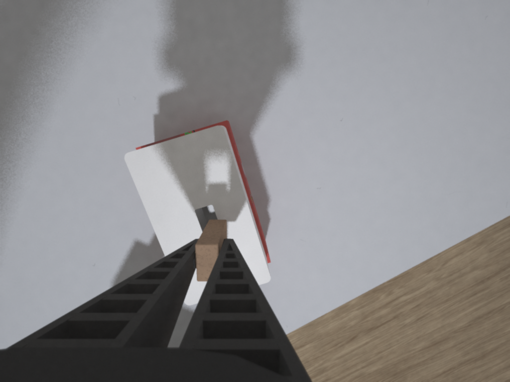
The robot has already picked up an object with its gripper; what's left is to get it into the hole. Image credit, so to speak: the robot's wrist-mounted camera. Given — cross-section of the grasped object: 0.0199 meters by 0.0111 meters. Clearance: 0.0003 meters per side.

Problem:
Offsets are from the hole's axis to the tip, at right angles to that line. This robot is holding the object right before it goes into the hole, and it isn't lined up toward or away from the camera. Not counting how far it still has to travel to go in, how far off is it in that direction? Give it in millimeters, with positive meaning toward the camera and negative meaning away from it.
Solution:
-6 mm
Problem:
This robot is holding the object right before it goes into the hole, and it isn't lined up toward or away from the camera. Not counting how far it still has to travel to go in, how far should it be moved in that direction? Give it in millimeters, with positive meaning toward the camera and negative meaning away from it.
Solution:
+6 mm
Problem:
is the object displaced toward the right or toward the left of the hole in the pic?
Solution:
toward the right
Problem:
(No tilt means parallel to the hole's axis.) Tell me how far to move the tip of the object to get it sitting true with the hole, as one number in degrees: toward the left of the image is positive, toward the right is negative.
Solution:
4.0°
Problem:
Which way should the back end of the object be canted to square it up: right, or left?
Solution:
It should be canted right.
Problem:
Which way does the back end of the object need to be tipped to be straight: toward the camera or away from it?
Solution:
The back end needs to be tipped away from the camera.
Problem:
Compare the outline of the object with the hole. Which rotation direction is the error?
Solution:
Clockwise
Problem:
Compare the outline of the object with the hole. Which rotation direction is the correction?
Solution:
Counterclockwise
